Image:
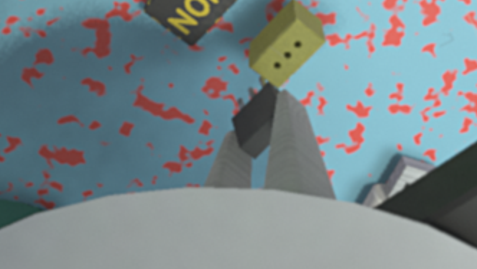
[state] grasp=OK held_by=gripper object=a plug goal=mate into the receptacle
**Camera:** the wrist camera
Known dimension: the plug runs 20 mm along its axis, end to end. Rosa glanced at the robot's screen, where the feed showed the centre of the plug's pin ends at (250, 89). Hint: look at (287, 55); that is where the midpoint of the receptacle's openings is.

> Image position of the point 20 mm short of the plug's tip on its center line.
(267, 133)
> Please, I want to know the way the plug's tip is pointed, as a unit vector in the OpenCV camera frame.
[-0.24, -0.30, 0.92]
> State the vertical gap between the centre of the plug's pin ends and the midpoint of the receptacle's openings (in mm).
1.0 mm
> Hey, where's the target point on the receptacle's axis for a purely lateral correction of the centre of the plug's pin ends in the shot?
(287, 57)
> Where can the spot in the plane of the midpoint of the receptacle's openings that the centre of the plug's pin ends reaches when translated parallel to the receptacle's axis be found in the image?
(250, 87)
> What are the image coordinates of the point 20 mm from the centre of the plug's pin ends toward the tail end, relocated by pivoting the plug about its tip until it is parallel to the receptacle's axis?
(249, 144)
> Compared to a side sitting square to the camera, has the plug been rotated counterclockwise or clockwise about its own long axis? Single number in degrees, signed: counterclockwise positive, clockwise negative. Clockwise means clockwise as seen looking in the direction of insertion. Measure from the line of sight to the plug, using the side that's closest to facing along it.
26
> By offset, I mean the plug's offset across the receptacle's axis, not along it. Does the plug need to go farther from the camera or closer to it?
Closer to the camera, by 8.0 mm.
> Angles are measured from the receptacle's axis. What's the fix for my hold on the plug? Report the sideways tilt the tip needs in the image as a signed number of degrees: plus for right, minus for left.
10°
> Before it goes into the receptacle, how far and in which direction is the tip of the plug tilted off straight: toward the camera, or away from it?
6° away from the camera
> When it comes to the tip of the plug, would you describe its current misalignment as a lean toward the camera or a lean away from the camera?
Away
